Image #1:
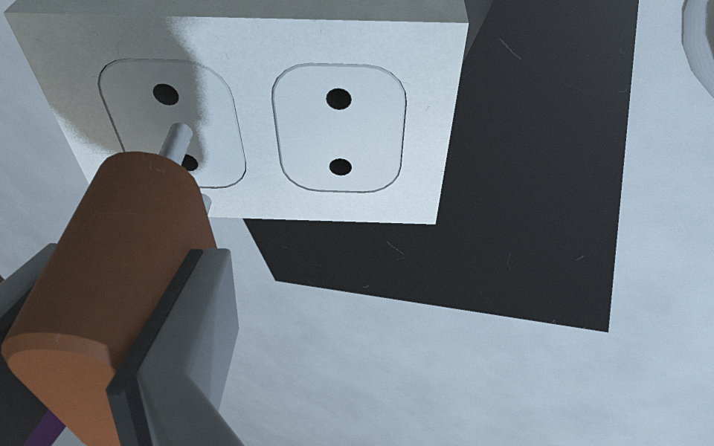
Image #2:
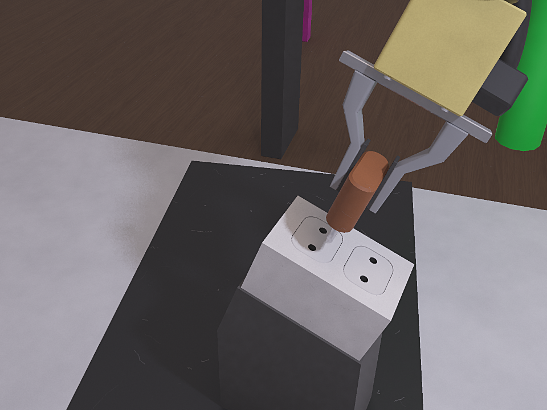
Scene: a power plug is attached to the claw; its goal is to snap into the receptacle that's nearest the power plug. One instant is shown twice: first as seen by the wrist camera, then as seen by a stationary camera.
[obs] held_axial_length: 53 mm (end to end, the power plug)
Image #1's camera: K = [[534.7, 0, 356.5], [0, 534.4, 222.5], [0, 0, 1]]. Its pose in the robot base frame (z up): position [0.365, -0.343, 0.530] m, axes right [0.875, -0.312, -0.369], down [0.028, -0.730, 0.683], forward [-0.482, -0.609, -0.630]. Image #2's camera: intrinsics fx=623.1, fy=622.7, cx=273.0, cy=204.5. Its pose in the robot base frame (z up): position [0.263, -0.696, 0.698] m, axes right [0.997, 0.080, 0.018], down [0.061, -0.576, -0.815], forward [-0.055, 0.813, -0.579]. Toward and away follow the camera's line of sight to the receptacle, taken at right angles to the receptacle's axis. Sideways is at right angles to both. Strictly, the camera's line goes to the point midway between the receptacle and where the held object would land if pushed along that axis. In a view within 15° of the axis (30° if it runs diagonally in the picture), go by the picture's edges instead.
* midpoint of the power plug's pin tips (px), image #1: (192, 166)
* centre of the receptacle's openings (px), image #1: (176, 130)
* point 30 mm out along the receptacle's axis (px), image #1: (134, 229)
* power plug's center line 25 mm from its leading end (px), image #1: (158, 259)
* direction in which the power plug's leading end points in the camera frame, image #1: [0.04, -0.74, 0.68]
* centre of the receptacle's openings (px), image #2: (317, 238)
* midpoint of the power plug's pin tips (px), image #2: (334, 231)
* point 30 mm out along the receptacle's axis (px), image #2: (336, 206)
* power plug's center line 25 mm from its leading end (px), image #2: (350, 203)
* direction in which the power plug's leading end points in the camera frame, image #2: [-0.32, 0.68, 0.66]
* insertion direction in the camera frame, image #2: [-0.32, 0.68, 0.66]
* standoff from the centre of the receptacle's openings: 12 mm
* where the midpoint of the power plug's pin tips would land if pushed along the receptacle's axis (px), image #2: (326, 244)
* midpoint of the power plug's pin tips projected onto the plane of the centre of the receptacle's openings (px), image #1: (205, 131)

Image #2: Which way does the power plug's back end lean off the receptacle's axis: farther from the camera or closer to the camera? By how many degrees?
0°

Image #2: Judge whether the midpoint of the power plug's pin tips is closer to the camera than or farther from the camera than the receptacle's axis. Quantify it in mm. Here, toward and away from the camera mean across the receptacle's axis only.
0 mm

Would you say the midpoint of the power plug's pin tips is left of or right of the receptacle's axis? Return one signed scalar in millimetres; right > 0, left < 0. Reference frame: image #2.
7

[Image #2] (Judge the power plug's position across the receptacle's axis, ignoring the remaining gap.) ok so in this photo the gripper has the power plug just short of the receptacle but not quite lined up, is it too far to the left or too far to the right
too far to the right
